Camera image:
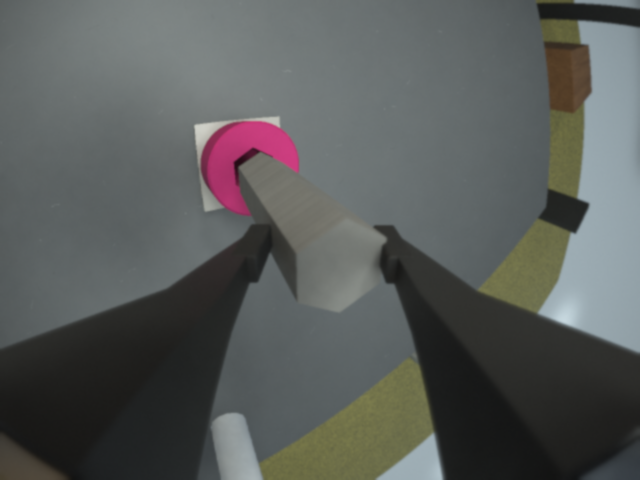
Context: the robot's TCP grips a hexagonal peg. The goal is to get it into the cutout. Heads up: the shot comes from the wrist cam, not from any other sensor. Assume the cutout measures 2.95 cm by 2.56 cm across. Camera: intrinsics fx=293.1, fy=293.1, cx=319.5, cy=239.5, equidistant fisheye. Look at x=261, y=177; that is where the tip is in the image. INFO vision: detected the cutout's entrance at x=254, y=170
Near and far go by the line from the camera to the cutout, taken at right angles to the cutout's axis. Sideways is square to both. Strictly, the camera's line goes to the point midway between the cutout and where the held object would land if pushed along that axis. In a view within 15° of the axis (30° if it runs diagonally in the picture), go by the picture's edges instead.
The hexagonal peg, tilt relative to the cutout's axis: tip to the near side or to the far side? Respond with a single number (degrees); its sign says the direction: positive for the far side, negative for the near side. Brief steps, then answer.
Tip at x=261, y=177
50 mm back along its center line: x=288, y=207
If it were straight, that would be at x=302, y=199
The difference has a component of 8.6 px to the near side
At about 2.2 px/mm, that's 8.6 / 2.2 = 3.9 mm
Its tail end leans asin(3.9 / 50) = 4° that way, so its tip points to the far side
So: 4
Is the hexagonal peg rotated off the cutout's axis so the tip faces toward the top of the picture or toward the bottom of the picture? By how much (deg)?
6° up
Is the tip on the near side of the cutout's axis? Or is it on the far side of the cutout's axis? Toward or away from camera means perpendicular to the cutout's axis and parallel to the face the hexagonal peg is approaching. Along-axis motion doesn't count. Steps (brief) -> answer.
Tip at x=261, y=177, cutout at x=254, y=170
Gap along the axis ≈ 22.5 mm
Pushed straight in, it lands at x=249, y=171
Its miss has a component of 3.8 px to the near side
Scale that way ≈ 1.51 px/mm
Offset = 3.8 / 1.51 = 2.5 mm
So: near side
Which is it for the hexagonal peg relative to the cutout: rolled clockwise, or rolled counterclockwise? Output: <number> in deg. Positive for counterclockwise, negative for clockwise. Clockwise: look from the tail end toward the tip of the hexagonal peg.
-1
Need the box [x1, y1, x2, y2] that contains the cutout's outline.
[233, 148, 274, 192]
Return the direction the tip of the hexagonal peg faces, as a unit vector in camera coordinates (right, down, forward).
[-0.38, -0.43, 0.82]
